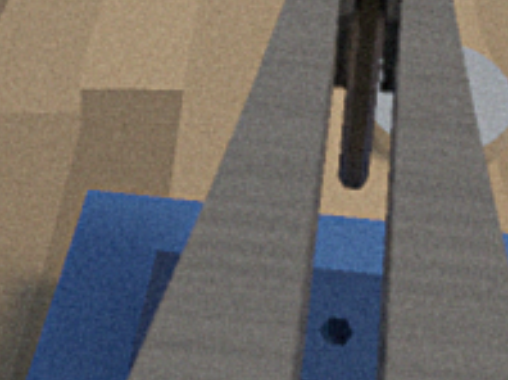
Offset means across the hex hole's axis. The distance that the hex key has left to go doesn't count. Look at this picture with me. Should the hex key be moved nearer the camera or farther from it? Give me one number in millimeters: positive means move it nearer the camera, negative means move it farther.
+3.5 mm
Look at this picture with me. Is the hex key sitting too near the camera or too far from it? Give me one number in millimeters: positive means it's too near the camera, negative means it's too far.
-3.5 mm
